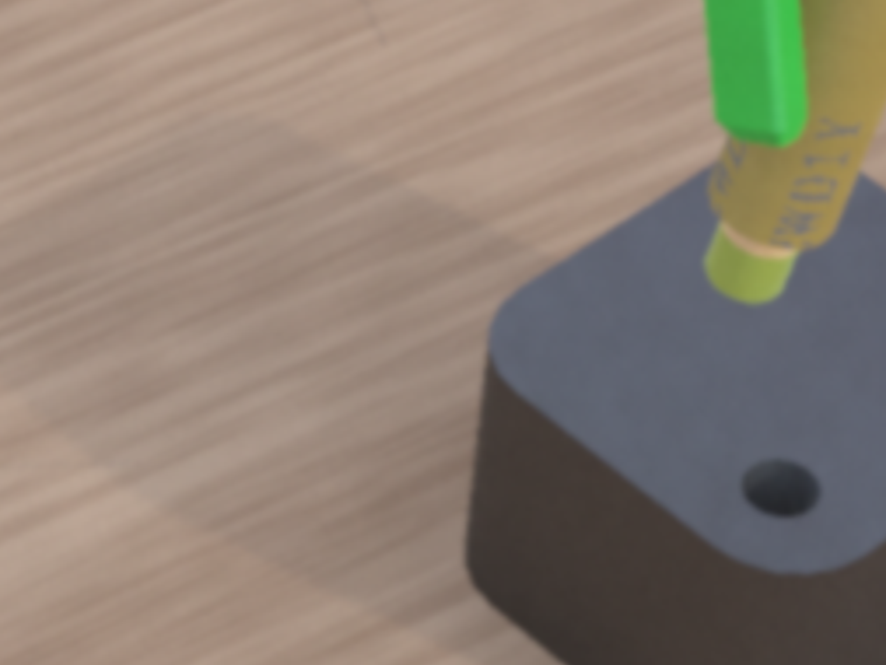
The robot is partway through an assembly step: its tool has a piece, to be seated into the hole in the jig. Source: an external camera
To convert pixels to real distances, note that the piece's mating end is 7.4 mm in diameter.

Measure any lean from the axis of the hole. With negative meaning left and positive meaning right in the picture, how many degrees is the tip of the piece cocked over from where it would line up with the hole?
-9°
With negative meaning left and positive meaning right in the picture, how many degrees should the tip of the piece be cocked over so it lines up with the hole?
9°
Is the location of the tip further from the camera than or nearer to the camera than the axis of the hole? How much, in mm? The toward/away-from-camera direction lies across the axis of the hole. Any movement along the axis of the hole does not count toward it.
2 mm further
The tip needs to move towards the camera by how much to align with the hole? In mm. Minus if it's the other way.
2
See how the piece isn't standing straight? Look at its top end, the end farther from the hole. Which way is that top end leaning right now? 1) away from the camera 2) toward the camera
1
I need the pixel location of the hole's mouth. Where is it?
[780, 488]
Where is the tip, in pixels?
[743, 275]
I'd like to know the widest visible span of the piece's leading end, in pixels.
81
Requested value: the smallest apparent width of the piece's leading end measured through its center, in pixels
52
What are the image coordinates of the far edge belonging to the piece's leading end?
[747, 249]
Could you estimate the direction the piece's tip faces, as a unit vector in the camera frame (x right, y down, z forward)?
[-0.21, 0.62, 0.76]
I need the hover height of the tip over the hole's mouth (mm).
24
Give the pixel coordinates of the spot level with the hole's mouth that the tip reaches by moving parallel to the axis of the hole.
[710, 458]
